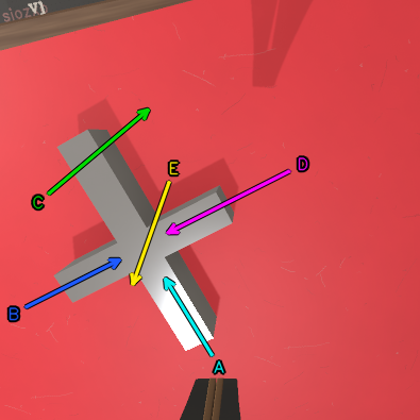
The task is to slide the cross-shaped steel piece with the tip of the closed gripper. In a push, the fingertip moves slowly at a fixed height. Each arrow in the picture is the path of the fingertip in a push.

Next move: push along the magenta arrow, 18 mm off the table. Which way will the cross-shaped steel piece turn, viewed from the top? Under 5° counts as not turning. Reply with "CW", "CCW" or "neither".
neither
